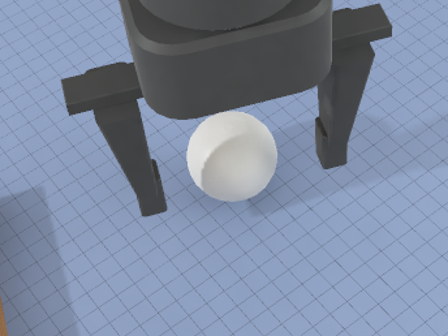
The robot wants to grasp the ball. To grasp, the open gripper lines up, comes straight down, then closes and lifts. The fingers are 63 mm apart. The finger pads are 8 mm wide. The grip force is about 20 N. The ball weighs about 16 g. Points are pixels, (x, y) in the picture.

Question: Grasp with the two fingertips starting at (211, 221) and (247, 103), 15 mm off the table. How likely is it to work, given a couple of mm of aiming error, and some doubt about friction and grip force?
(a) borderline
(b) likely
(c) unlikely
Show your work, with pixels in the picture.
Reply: Way in: clear.
The fingers overlap it by 22 mm from their tips.
Width at the pads: 36 mm
Once gripped, the pads press on it head-on.
Weight: about 16 g
Center of mass: (232, 156), 1 mm horizontally from the middle of where it's gripped
The pads can hold that.
Answer: b
